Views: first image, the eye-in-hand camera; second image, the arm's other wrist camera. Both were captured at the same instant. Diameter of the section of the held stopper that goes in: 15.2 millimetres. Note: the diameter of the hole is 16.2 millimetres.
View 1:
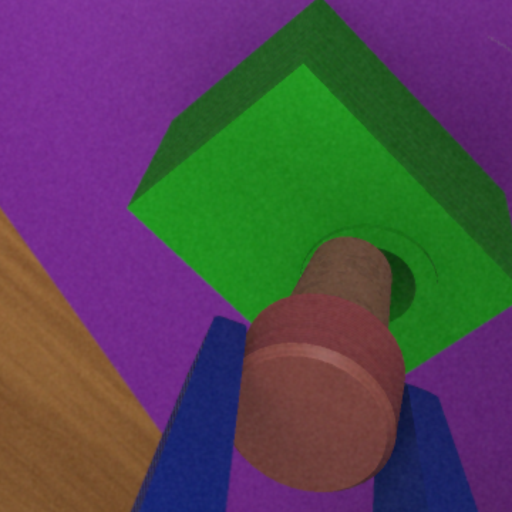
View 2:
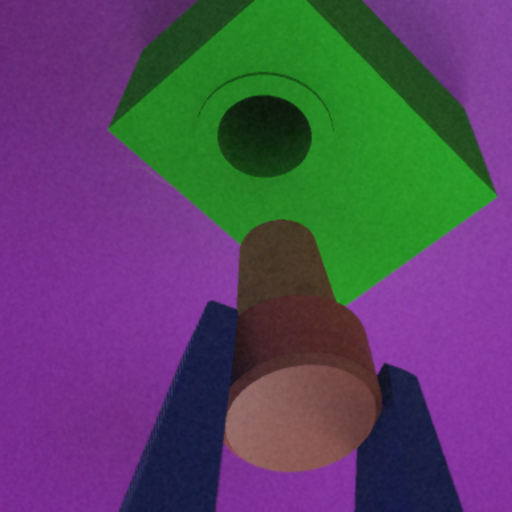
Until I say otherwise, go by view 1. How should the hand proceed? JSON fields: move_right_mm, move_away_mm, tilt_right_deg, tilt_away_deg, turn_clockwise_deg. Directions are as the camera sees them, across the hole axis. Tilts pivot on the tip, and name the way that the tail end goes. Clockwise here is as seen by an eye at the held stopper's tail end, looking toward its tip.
{"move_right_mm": 3.0, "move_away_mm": 12.7, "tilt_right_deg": 7, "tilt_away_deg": 3, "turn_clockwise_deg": 0}
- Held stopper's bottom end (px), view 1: (350, 273)
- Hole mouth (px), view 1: (368, 286)
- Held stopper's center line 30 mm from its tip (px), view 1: (308, 412)
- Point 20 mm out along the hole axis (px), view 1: (364, 370)
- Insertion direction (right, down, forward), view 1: [0.08, -0.36, 0.93]
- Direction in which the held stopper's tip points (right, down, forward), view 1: [0.20, -0.30, 0.93]
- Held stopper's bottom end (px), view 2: (278, 250)
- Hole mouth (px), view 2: (264, 137)
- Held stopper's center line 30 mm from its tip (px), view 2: (299, 406)
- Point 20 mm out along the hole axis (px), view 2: (258, 205)
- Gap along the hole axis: 14.0 mm
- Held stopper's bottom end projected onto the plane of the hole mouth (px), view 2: (280, 200)
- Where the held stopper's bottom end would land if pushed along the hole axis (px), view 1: (354, 221)

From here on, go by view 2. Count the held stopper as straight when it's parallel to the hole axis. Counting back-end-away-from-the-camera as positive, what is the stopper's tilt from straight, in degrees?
2.5 degrees

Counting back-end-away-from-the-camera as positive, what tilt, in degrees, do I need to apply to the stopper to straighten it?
-2.5 degrees

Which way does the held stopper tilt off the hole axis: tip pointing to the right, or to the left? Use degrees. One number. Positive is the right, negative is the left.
-7.0

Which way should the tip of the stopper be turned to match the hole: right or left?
Right

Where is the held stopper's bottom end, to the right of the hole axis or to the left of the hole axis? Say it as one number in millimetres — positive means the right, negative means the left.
3.5
